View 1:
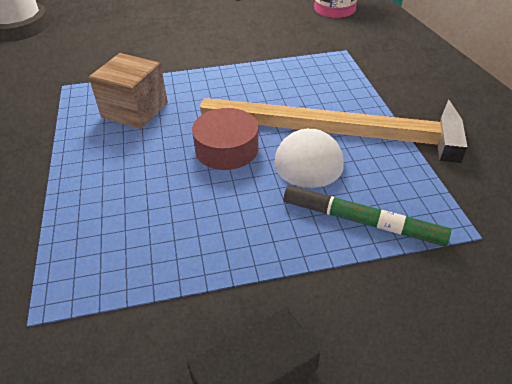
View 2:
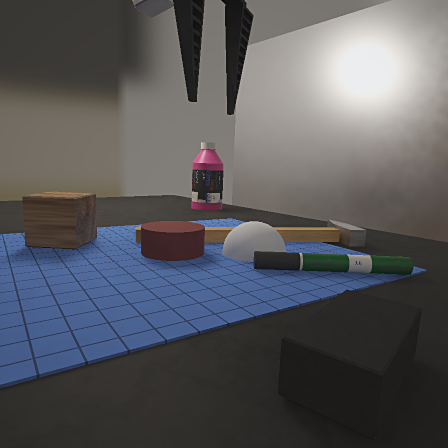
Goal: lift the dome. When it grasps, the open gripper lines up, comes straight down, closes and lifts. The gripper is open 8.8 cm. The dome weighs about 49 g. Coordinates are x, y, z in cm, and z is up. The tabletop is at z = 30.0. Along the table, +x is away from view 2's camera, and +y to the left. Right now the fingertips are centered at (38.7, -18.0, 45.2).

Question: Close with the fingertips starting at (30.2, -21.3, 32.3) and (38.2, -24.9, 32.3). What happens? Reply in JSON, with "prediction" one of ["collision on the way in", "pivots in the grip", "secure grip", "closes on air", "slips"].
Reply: {"prediction": "slips"}
